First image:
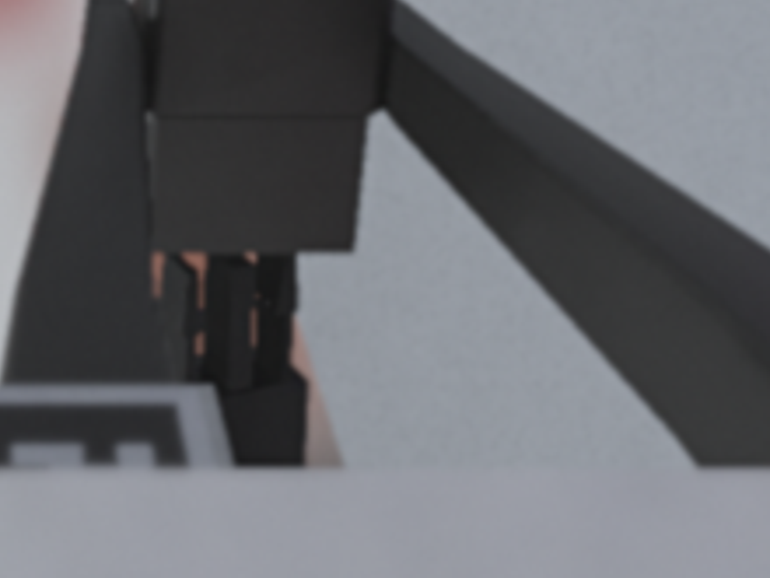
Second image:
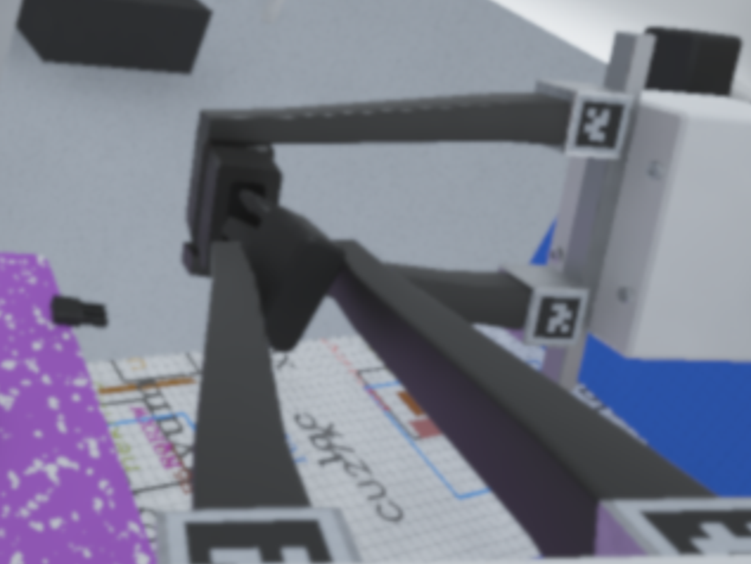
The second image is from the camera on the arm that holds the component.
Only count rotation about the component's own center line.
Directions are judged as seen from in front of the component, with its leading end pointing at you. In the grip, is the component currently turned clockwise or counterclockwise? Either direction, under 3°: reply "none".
counterclockwise
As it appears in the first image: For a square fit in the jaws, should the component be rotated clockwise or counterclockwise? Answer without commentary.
clockwise
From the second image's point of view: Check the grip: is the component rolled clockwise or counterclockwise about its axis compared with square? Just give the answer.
clockwise
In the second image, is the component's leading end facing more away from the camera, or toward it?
away
